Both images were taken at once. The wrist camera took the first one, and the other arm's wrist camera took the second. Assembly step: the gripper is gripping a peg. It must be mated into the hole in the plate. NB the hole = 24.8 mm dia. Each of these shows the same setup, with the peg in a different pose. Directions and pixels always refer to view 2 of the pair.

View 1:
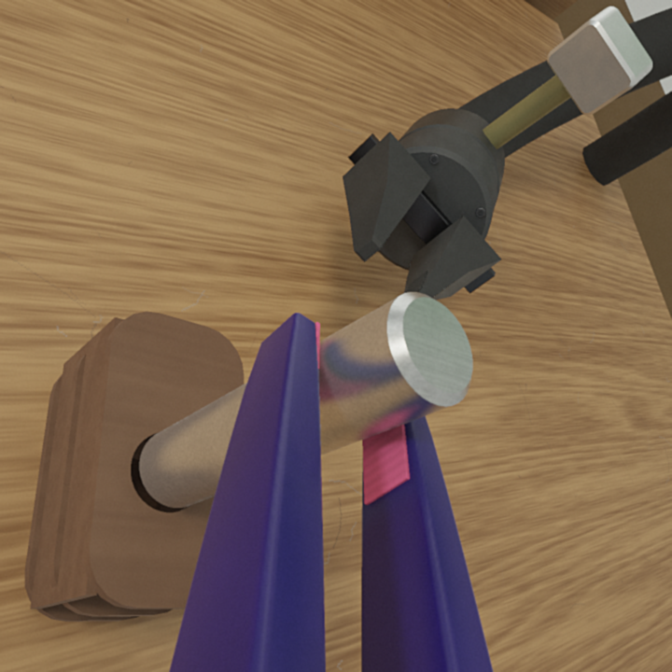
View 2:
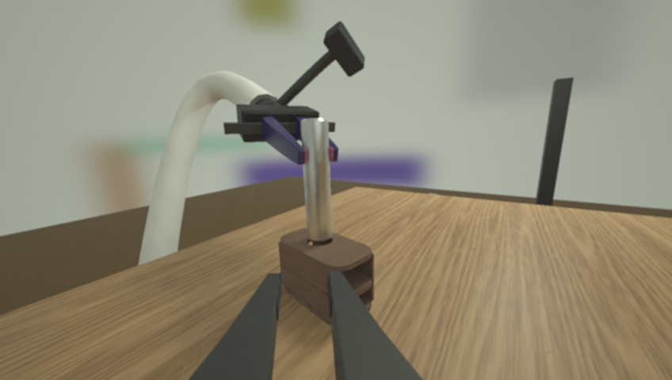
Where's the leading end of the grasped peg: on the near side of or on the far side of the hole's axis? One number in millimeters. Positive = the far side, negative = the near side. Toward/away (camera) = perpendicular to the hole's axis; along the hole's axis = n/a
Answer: 0

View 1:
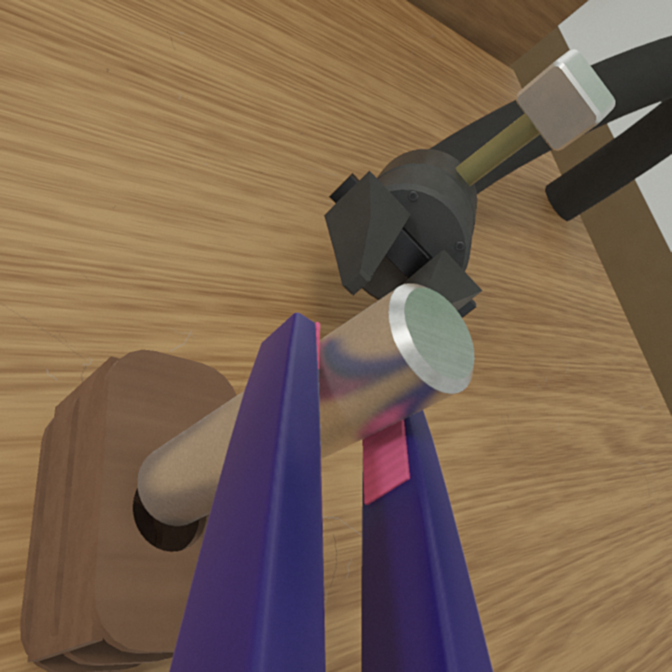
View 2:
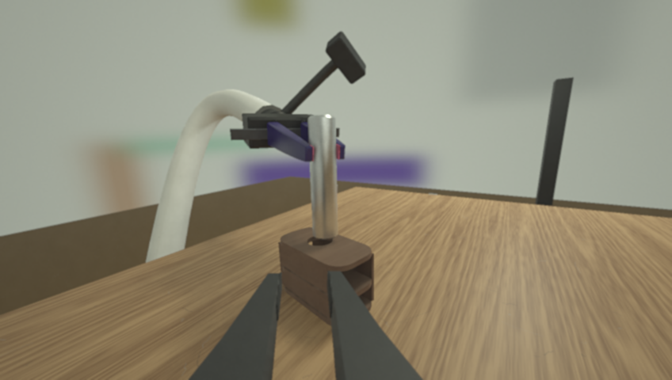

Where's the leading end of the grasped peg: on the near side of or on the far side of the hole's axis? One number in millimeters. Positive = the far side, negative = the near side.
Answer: -2

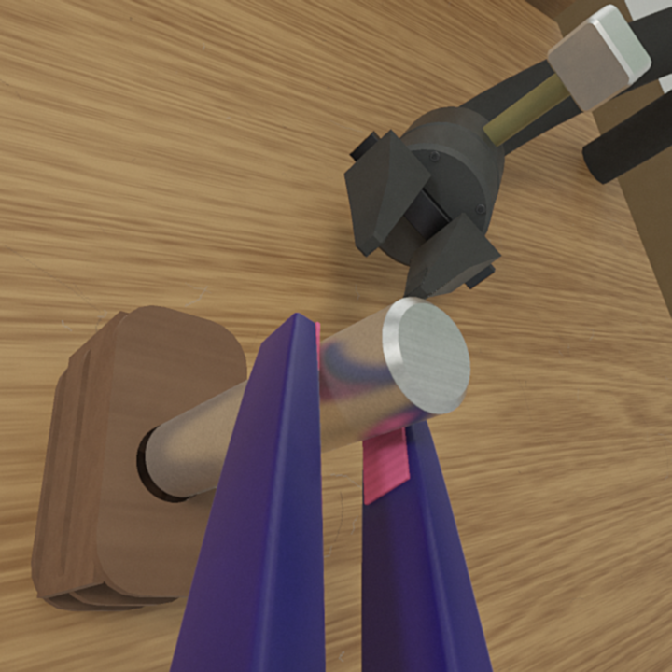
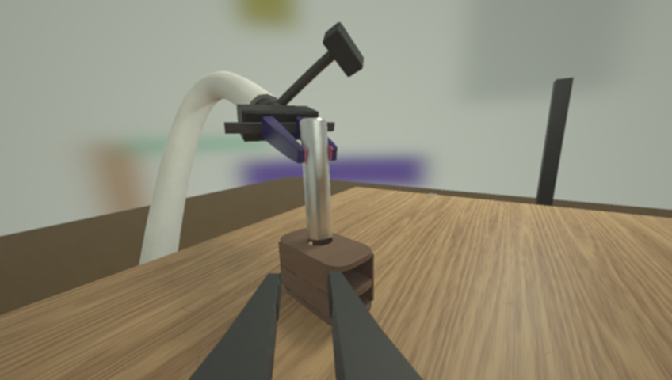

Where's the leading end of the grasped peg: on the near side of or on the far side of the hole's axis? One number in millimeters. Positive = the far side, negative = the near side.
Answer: 0

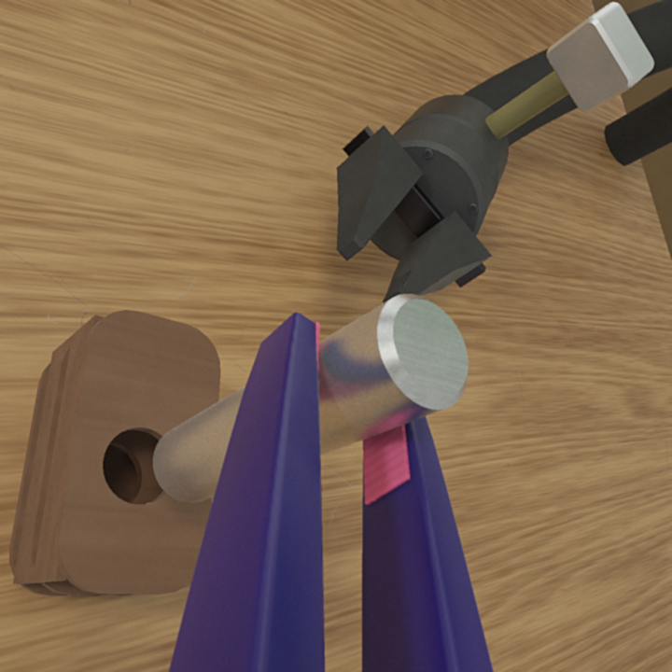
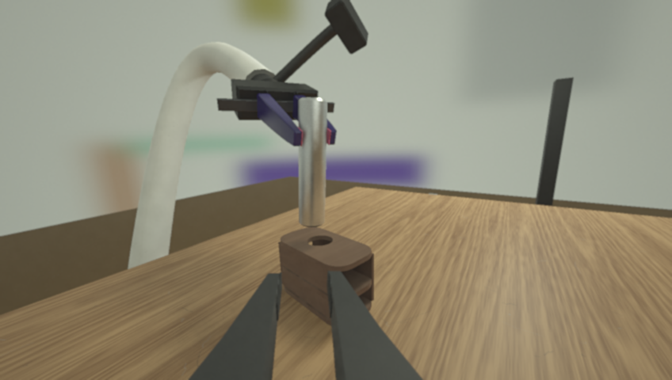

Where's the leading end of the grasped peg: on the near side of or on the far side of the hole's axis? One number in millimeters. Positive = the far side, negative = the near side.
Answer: -3
